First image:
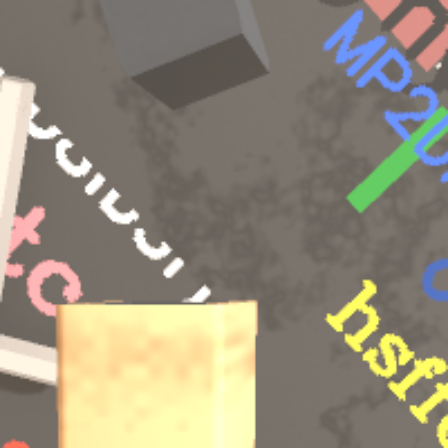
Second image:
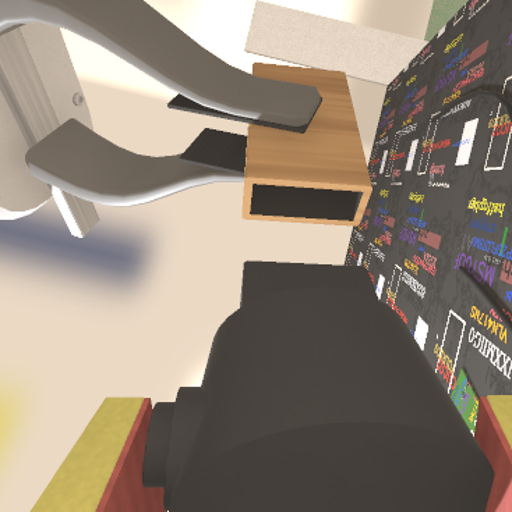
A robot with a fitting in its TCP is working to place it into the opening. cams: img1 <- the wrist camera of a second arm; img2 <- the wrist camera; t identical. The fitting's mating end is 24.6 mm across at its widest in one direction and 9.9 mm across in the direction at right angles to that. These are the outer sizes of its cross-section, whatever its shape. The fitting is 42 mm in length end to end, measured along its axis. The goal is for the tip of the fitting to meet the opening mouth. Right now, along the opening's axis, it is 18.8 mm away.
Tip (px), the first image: (204, 75)
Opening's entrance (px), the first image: (164, 302)
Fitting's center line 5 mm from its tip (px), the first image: (185, 16)
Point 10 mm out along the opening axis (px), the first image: (164, 184)
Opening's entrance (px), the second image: (305, 203)
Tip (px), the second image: (302, 282)
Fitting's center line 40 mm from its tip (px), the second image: (336, 492)
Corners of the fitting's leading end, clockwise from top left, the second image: (246, 260), (362, 266), (354, 302), (243, 298)
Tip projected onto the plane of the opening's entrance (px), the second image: (298, 213)
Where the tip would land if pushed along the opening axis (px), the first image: (203, 302)

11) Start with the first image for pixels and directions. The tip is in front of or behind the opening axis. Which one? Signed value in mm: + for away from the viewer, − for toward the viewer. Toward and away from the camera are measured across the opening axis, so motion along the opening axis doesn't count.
-1.5

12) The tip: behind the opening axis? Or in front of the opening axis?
In front

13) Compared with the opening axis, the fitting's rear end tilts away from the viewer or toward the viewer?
Away

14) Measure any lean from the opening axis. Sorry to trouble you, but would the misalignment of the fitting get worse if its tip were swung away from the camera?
No

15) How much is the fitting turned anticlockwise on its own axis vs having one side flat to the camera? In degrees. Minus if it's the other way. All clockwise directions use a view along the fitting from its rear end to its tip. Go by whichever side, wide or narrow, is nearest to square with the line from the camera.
-5

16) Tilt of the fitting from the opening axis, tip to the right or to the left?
Right

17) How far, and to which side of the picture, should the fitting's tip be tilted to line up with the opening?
19° to the left

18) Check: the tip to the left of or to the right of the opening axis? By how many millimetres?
Right, 3.5 mm

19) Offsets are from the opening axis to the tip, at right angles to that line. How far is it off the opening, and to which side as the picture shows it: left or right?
3.5 mm to the right

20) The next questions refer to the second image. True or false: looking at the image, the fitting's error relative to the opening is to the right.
False

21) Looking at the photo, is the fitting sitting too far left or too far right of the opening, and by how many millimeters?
Too far left, 1.7 mm
